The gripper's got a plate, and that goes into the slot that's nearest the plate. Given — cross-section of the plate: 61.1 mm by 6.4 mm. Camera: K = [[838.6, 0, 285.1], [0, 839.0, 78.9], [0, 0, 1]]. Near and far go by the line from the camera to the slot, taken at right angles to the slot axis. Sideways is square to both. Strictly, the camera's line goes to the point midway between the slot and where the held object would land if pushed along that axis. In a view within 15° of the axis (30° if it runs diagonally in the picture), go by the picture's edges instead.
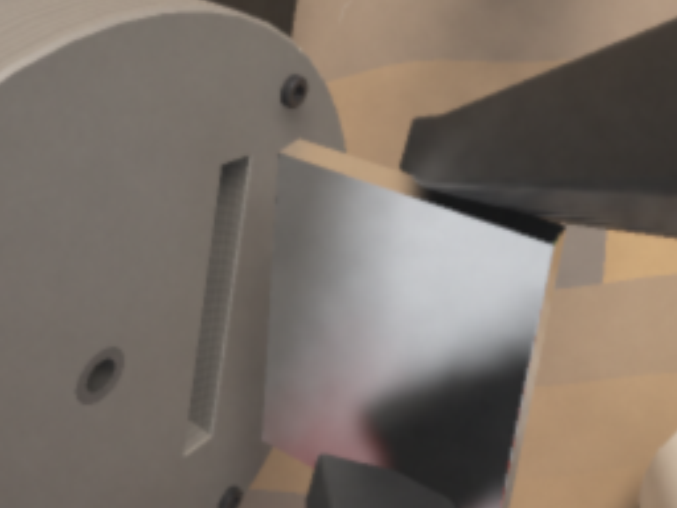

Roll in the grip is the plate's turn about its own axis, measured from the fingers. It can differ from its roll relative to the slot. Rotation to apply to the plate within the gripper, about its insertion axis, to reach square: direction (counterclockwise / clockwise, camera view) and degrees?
clockwise, 23°
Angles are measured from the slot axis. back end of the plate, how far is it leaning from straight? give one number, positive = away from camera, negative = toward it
+3°
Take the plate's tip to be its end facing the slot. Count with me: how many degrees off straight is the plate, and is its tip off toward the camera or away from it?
3 degrees, toward the camera.
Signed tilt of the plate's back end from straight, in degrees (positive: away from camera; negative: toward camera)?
+3°
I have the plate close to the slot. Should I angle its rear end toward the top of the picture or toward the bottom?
Bottom
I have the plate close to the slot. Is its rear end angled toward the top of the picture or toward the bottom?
Top
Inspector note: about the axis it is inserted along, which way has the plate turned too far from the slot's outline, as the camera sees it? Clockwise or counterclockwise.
counterclockwise
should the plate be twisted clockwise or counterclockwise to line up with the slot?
clockwise
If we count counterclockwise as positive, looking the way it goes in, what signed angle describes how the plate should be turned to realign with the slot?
-6°
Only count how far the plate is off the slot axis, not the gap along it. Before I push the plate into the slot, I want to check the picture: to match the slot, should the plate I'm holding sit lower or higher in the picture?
lower
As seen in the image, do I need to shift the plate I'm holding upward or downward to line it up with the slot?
downward
